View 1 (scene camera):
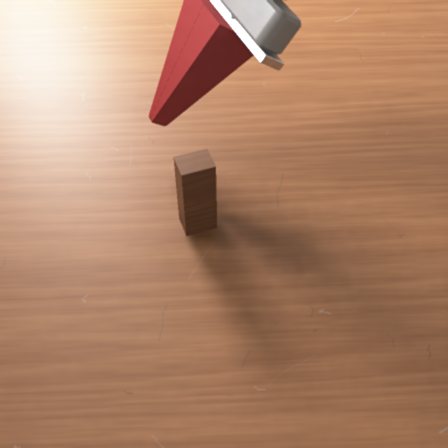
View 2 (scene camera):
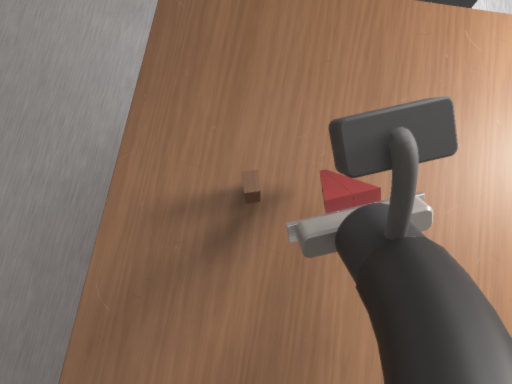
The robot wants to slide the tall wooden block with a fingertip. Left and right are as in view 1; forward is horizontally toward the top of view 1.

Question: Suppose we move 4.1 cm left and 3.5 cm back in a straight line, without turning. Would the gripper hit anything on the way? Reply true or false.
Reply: false
